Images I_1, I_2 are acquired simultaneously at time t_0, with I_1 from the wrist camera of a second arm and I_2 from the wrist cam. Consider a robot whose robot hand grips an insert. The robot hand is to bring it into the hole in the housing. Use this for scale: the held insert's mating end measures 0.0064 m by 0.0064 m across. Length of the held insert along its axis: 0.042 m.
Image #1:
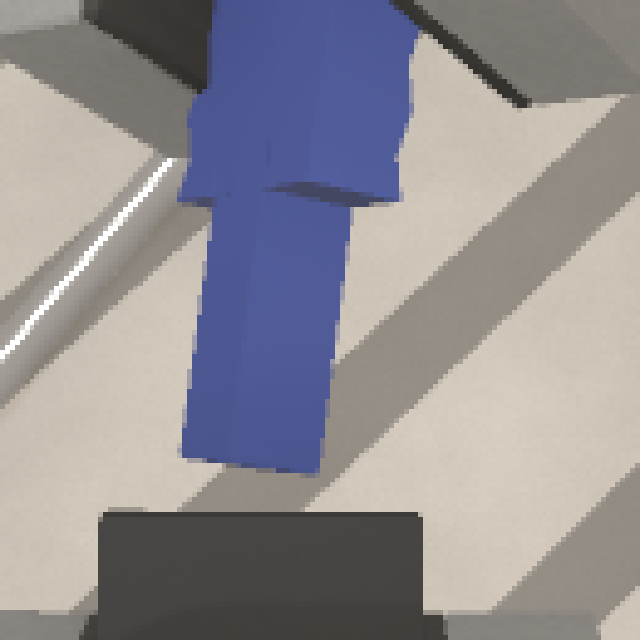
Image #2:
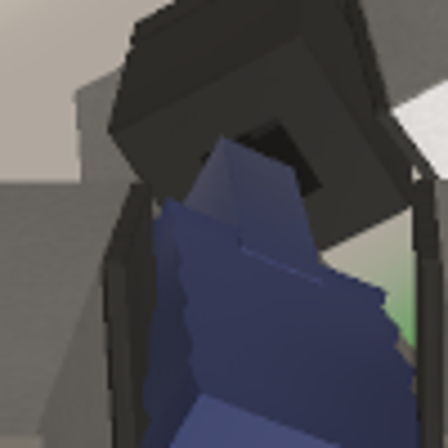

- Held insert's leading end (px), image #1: (248, 466)
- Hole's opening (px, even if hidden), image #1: (267, 518)
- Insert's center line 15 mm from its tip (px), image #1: (279, 226)
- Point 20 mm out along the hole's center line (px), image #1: (268, 193)
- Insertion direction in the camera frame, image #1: [0.01, 0.98, -0.20]
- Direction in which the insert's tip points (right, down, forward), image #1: [-0.12, 0.98, -0.16]
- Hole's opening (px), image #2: (261, 172)
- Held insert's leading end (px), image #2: (238, 183)
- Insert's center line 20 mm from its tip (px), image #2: (263, 305)
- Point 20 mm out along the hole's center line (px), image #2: (252, 296)
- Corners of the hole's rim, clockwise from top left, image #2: (199, 156), (277, 116), (323, 186), (246, 226)
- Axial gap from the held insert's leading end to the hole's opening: 3 mm
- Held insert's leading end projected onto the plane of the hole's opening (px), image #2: (239, 165)
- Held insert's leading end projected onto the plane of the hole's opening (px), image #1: (248, 518)
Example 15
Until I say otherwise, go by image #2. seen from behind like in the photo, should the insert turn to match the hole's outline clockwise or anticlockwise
clockwise
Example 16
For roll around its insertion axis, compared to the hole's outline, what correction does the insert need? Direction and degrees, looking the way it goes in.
Clockwise 31°
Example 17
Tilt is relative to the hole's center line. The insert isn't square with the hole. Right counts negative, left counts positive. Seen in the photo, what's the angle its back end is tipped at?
-7°
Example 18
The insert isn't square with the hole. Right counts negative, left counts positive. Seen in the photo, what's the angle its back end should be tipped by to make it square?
7°
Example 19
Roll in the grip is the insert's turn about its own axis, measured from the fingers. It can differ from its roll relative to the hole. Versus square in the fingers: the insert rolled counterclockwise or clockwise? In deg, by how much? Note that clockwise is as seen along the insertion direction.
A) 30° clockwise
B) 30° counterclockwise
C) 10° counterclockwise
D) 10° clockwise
A
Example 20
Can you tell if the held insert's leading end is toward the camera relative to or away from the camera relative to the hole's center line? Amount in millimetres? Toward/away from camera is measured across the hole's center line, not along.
0 mm
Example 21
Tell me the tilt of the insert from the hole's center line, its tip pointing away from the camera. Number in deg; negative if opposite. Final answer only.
2
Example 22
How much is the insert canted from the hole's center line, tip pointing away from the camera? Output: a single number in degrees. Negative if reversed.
2
